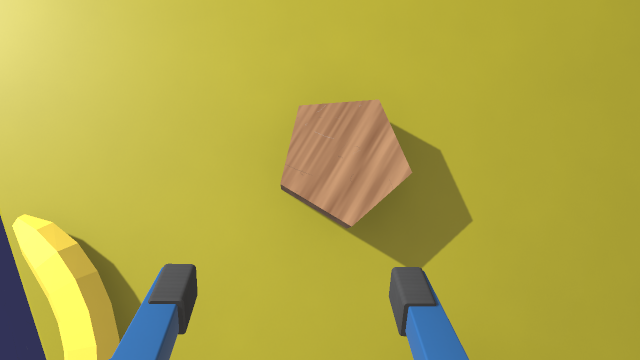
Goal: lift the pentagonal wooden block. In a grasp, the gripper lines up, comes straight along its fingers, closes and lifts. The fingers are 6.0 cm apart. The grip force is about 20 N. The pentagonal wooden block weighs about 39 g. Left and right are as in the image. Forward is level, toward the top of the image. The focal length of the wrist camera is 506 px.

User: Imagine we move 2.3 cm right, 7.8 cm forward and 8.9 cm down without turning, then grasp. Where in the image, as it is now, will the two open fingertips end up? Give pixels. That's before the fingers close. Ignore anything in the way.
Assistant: (280, 112) and (398, 115)

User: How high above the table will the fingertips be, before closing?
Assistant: 1.6 cm

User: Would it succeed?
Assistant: Yes

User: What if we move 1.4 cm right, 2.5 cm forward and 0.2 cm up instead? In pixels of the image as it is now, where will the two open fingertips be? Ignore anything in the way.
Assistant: (242, 198) and (432, 202)

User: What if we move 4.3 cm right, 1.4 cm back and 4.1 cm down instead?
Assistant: (327, 309) and (479, 310)

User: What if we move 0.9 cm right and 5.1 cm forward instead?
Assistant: (231, 118) and (414, 123)

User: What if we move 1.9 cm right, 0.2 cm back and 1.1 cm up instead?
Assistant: (254, 289) and (459, 291)

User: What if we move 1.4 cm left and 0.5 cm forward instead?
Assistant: (153, 264) and (346, 267)

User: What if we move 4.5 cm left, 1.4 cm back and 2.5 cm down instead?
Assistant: (78, 317) and (251, 318)

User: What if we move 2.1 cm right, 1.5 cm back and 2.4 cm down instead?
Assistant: (267, 319) and (435, 320)
